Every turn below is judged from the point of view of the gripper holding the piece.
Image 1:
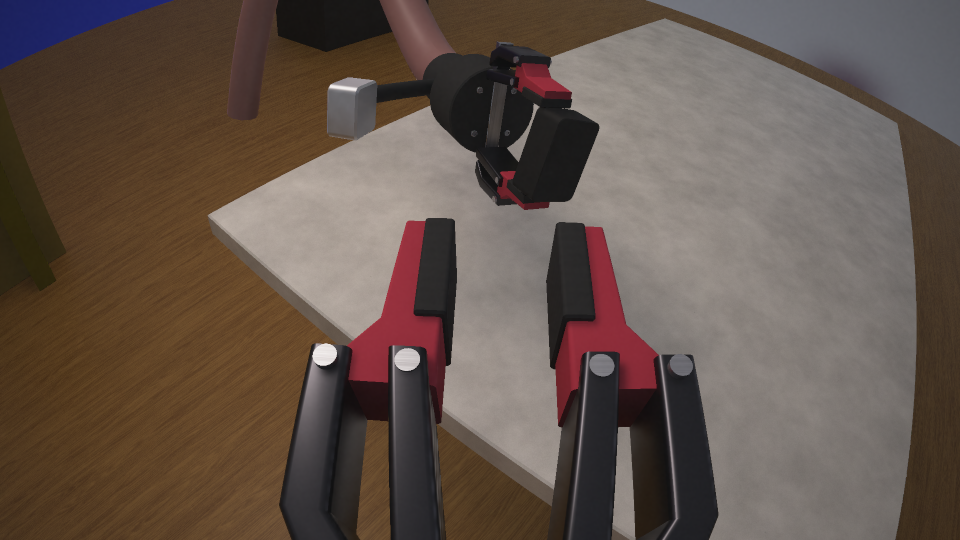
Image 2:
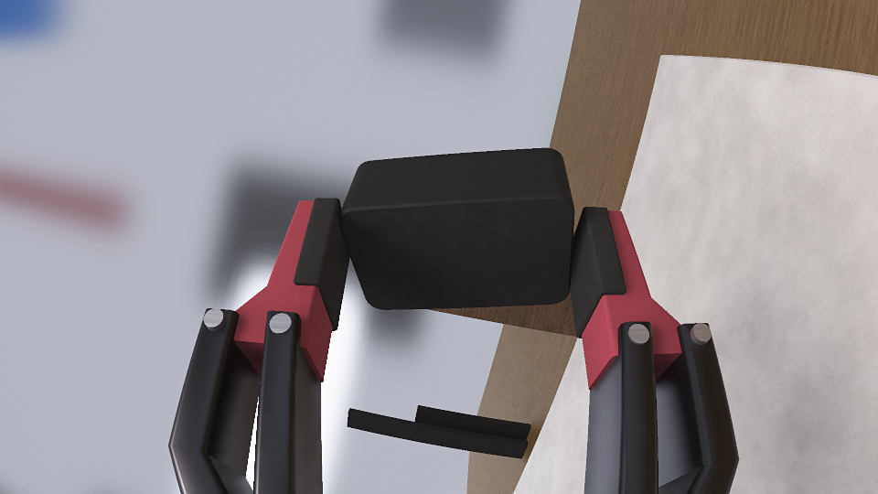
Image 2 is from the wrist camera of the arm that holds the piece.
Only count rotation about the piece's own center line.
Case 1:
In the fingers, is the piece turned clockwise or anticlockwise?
anticlockwise
